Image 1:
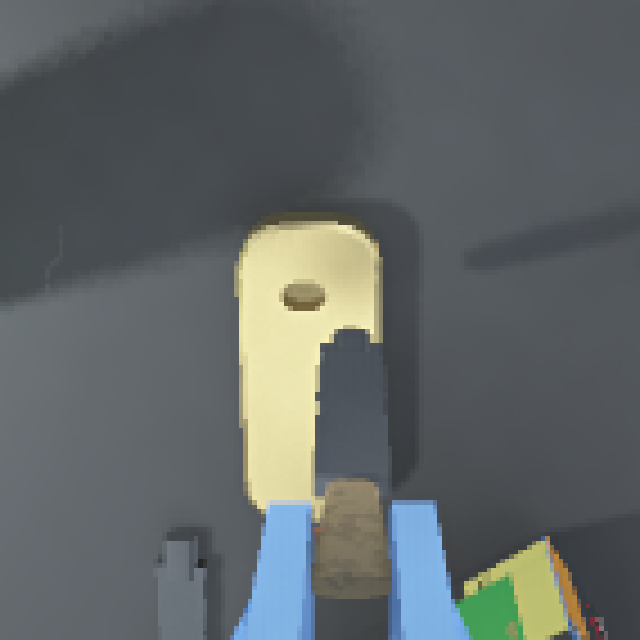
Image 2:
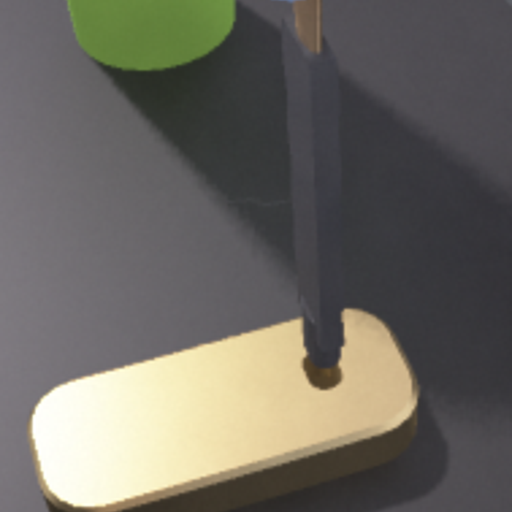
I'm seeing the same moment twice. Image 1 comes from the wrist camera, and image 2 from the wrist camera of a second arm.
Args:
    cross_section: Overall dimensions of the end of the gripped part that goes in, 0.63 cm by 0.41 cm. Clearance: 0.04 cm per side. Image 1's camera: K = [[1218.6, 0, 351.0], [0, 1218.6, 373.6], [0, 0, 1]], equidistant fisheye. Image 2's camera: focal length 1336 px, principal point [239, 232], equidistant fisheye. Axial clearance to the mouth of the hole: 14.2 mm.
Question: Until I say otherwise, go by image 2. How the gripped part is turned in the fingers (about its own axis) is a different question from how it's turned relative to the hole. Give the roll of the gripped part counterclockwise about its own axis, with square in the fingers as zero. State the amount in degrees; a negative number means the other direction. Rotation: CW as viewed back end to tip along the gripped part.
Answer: 0.0
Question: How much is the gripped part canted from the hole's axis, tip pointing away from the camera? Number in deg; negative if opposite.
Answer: 0.1
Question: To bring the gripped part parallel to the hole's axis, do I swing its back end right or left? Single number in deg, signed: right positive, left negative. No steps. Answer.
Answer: 0.0
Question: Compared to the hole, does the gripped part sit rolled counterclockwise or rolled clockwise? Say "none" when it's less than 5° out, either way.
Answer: none
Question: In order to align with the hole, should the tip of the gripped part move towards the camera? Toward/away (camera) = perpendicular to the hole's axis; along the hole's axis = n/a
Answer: no
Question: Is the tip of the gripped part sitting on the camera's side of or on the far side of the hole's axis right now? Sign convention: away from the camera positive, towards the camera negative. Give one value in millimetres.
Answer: -8
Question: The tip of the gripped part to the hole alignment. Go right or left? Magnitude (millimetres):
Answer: 0 mm
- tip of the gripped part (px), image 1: [351, 339]
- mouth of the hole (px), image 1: [303, 296]
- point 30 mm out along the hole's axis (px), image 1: [295, 361]
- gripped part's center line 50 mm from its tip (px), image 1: [351, 487]
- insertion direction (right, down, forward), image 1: [0.00, -0.36, 0.93]
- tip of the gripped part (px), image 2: [322, 350]
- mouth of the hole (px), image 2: [322, 369]
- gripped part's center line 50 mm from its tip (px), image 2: [308, 36]
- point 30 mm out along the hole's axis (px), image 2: [316, 218]
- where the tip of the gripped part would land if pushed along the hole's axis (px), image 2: [324, 416]
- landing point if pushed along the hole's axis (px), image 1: [351, 310]
